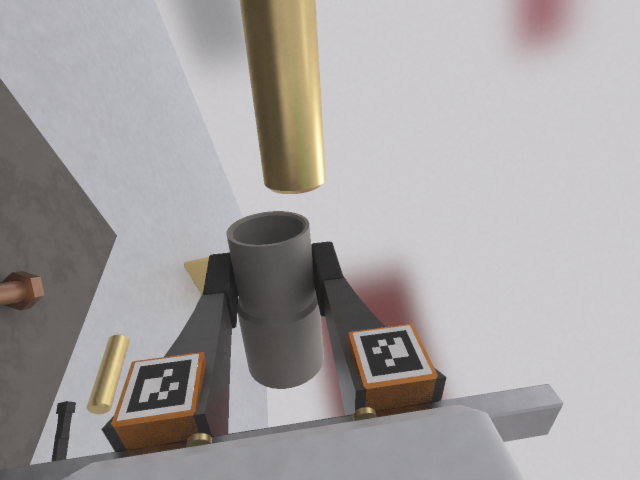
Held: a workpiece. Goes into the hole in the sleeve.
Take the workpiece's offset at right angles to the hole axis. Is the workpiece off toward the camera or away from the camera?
away from the camera
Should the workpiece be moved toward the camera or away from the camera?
toward the camera
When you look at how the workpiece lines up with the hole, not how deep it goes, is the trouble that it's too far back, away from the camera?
Yes
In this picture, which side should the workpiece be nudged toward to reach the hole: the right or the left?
It should be nudged toward the left.
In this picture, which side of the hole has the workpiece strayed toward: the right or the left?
It has strayed toward the right.
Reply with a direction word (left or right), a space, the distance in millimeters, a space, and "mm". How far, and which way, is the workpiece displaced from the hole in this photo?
right 12.0 mm
